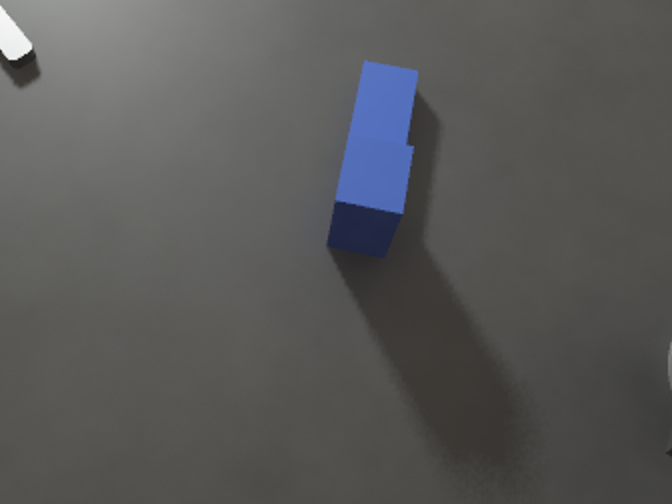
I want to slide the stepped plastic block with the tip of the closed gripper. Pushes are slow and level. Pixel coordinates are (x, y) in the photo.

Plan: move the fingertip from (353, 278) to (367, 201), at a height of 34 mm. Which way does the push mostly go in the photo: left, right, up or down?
up

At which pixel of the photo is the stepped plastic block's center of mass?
(371, 172)

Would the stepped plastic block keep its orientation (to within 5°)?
Yes
